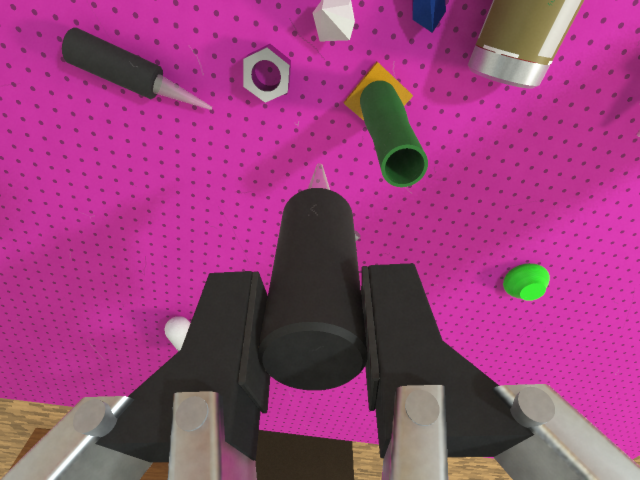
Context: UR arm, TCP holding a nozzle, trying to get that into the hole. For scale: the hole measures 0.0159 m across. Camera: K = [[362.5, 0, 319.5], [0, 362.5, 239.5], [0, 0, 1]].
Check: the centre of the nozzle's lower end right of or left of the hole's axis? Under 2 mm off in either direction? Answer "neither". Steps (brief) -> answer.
Tip at (319, 166), hole at (404, 166)
Gap along the axis ≈ 17.9 mm
Pushed straight in, it lands at (320, 146)
Its miss has a component of 78.9 px left
Scale that way ≈ 2.52 px/mm
Offset = 78.9 / 2.52 = 31.3 mm
=> left
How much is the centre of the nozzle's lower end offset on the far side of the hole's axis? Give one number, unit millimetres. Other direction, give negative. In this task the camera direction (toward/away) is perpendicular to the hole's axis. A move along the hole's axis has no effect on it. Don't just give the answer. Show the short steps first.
Tip at (319, 166), hole at (404, 166)
Gap along the axis ≈ 17.9 mm
Pushed straight in, it lands at (320, 146)
Its miss has a component of 38.4 px closer to the camera
Scale that way ≈ 2.31 px/mm
Offset = 38.4 / 2.31 = 16.6 mm
=> -16.6
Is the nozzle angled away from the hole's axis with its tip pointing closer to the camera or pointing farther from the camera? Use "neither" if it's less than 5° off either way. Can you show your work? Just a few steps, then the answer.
Tip at (319, 166)
50 mm back along its center line: (316, 255)
If it were straight, that would be at (316, 255)
The difference has a component of 0.0 px farther from the camera
At about 3.24 px/mm, that's 0.0 / 3.24 = 0.0 mm
Its rear end leans asin(0.0 / 50) = 0° that way
=> neither
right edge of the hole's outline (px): (424, 162)
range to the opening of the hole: 15.5 cm
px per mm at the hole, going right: 2.5
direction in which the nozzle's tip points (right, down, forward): [0.02, -0.60, 0.80]
